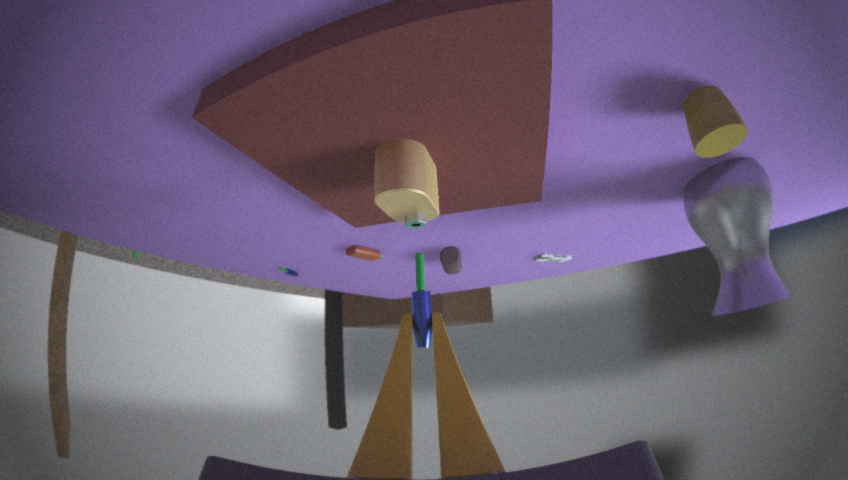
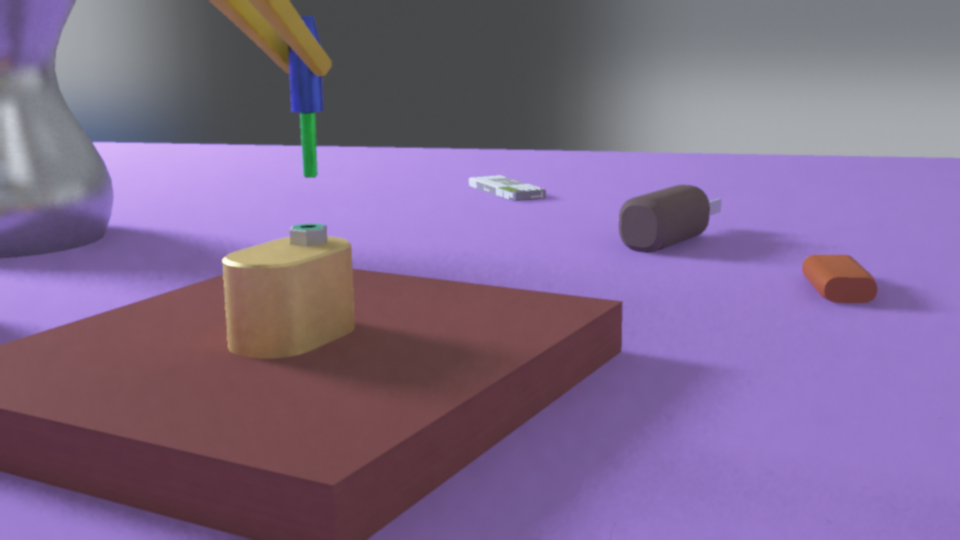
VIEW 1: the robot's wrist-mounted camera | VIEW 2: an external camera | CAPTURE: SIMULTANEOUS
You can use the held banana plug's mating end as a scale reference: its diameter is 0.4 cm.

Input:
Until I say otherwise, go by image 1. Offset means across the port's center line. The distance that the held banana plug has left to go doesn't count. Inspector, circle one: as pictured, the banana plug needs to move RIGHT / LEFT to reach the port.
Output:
Left
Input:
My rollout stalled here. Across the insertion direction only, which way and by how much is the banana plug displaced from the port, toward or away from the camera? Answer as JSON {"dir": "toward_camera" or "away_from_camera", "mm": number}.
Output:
{"dir": "away_from_camera", "mm": 2}
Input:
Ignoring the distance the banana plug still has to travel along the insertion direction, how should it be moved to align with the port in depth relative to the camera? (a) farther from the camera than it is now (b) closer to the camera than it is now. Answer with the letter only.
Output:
b
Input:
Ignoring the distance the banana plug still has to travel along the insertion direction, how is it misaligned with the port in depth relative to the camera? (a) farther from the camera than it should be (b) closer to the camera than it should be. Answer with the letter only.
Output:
a
